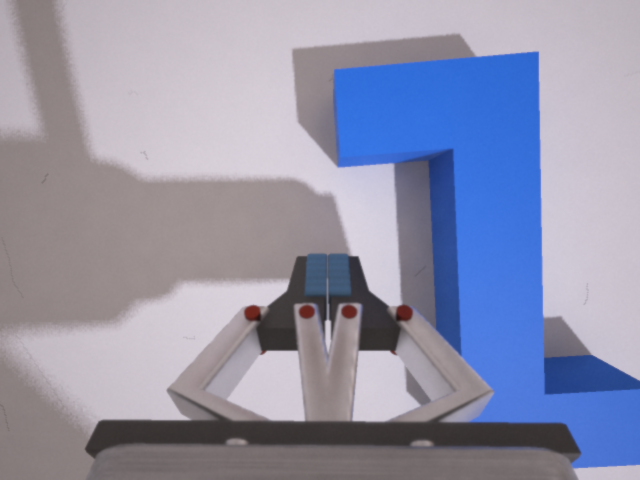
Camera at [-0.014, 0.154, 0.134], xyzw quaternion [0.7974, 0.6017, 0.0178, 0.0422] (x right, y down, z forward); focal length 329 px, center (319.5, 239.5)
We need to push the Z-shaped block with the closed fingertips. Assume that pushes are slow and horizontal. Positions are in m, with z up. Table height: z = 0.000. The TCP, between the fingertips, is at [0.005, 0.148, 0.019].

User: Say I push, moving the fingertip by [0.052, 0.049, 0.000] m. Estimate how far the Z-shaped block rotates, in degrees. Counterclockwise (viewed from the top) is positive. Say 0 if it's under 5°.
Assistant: 17
